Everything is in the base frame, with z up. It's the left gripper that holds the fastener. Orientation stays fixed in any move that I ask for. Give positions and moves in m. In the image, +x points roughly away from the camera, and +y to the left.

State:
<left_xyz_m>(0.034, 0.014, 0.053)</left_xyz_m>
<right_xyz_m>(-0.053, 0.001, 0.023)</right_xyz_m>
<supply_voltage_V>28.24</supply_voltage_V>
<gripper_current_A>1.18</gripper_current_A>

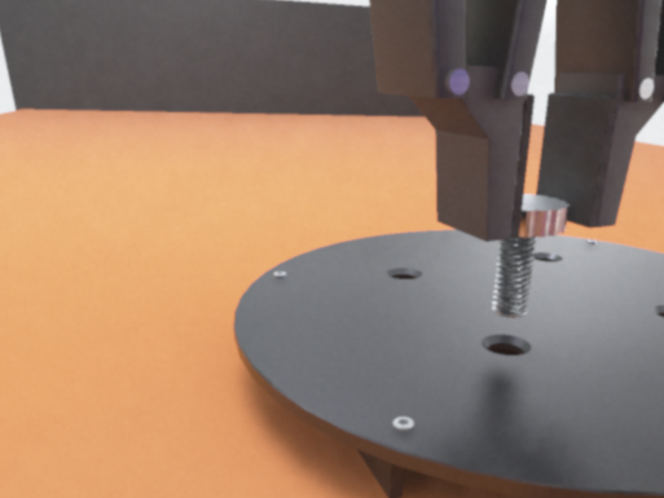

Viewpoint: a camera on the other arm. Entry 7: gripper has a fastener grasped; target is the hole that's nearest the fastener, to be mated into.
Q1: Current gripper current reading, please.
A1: 1.18 A
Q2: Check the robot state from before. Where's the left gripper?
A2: (0.034, 0.014, 0.053)
